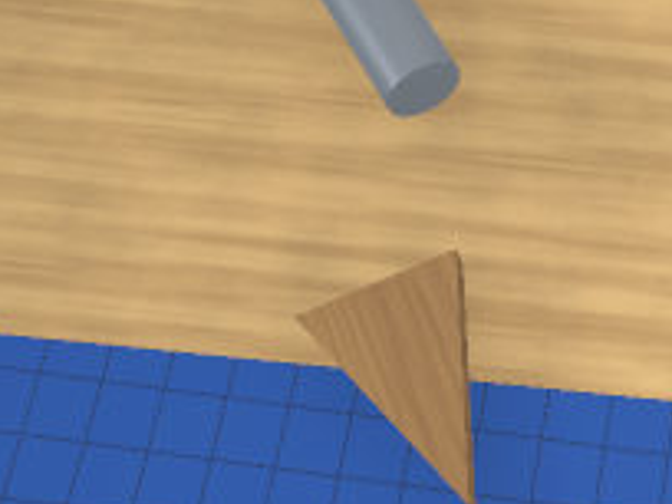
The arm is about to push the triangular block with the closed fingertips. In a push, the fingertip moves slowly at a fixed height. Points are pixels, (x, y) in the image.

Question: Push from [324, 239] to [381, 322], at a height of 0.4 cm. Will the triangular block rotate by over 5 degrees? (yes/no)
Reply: no
